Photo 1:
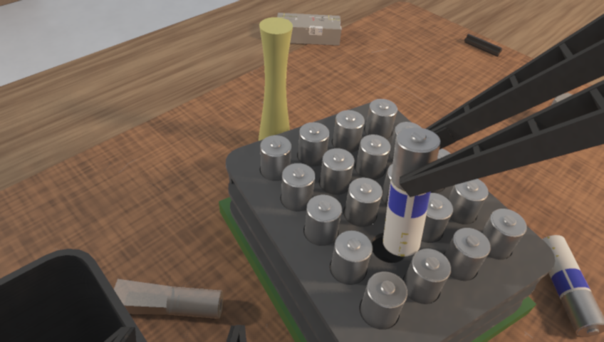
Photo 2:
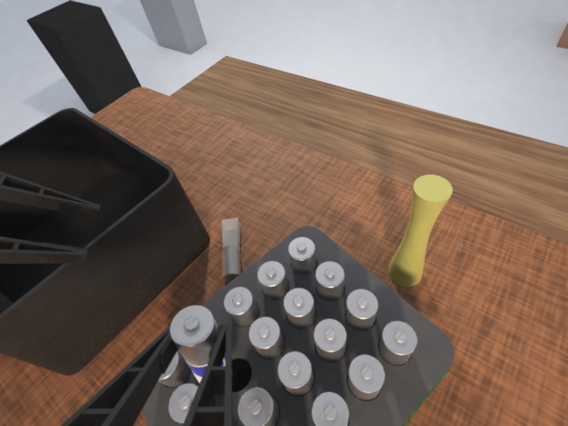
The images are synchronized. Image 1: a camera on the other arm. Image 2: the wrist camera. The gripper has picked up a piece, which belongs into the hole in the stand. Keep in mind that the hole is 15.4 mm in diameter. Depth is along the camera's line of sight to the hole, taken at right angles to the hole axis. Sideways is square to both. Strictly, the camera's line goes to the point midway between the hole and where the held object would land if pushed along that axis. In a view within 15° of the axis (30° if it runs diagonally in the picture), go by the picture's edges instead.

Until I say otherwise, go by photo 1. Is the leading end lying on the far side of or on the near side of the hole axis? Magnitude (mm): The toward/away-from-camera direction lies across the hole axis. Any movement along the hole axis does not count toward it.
near side, 5 mm
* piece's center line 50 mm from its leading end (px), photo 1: (418, 138)
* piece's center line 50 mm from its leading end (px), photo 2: (191, 324)
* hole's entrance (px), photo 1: (388, 247)
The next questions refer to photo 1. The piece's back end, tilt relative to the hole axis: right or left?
left
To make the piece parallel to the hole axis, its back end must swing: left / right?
right
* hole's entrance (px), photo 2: (235, 373)
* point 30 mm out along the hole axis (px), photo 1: (404, 202)
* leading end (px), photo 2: (216, 375)
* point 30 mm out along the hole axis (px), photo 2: (217, 356)
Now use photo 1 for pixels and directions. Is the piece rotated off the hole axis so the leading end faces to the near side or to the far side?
near side
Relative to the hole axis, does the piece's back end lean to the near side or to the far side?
far side
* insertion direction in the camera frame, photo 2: [0.12, 0.61, 0.78]
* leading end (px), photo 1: (401, 243)
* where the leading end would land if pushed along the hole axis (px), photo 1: (395, 259)
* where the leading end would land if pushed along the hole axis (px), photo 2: (223, 381)
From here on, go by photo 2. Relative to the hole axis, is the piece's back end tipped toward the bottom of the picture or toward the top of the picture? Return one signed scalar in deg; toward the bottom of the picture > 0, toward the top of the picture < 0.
-6
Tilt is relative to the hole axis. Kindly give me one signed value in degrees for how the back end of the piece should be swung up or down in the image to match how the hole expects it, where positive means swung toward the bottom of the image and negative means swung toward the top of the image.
+6°
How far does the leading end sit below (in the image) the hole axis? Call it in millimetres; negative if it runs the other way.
3
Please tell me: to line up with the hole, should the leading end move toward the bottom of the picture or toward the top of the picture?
up
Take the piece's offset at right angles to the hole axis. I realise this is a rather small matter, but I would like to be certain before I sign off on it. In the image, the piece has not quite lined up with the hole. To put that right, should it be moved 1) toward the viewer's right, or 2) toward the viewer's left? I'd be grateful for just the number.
1
